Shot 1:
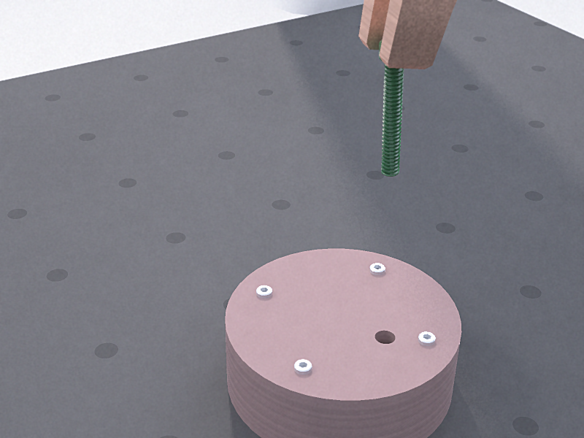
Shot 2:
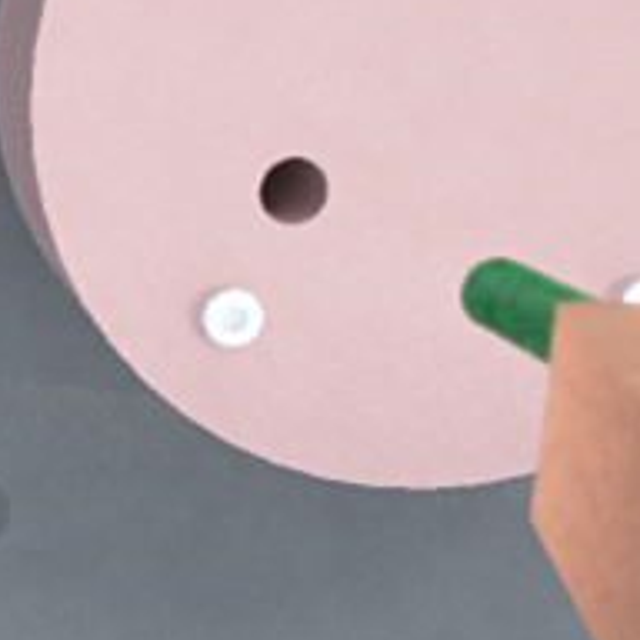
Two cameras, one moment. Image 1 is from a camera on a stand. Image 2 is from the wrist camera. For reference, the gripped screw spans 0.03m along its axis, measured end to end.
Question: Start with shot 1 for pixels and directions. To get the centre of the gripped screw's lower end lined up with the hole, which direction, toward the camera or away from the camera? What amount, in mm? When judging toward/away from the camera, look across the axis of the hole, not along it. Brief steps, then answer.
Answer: Shot 1: tip at (390, 172), hole at (385, 337)
Shot 2: tip at (496, 292), hole at (293, 191)
Let g be the gap along the axis, d the offset away from shot 1's camera, and s the offset to the right in shot 1
s ≈ -2.1 mm
In shot 1 it looks 35.0 mm out along the axis: 0.76 g + 0.65 d = 35.0
In shot 2 it looks 11.4 mm out along the axis: 0.31 g + 0.94 d + 0.14 s = 11.4
Solving: g = 49.3 mm, d = -3.8 mm
So: 3.8 mm away
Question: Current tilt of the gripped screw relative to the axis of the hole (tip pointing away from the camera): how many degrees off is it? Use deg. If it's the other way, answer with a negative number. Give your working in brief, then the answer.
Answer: Tip at (390, 172)
20 mm back along its center line: (393, 89)
If it were straight, that would be at (397, 86)
The difference has a component of 2.5 px toward the camera
At about 2.11 px/mm, that's 2.5 / 2.11 = 1.2 mm
Its rear end leans asin(1.2 / 20) = 3° that way, so its tip points away from the camera
So: 3
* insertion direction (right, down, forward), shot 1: [-0.01, 0.84, 0.55]
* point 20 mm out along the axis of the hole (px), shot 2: (375, 246)
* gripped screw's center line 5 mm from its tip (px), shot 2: (527, 308)
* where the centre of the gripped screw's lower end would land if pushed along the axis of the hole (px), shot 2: (260, 142)
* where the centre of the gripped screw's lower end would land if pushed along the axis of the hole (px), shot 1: (375, 346)
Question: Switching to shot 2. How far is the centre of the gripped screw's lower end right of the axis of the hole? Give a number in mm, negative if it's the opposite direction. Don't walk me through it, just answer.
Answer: -2.6
